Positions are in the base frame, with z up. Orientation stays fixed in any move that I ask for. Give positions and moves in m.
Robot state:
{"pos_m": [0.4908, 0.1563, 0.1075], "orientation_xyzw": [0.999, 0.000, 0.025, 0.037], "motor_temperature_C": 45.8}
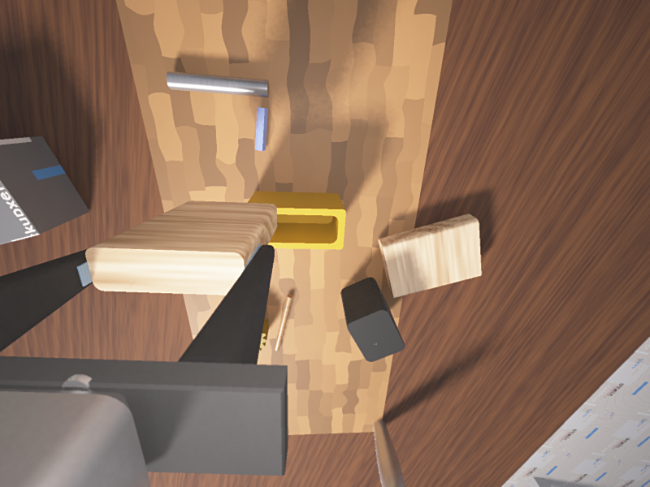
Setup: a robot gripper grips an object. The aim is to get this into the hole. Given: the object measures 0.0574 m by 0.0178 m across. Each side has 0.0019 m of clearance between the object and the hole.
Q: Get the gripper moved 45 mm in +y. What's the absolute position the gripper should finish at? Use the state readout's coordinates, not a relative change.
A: [0.4908, 0.2013, 0.1075]
